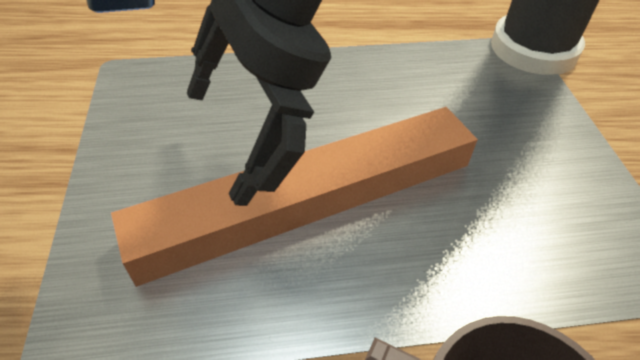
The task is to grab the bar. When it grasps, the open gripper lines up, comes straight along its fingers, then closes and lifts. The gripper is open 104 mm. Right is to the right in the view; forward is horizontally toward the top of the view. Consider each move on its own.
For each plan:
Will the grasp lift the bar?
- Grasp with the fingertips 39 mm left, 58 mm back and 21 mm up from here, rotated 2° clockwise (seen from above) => No
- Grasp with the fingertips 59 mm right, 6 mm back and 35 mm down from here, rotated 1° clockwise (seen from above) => Yes
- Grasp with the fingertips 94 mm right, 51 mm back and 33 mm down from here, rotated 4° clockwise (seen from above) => No
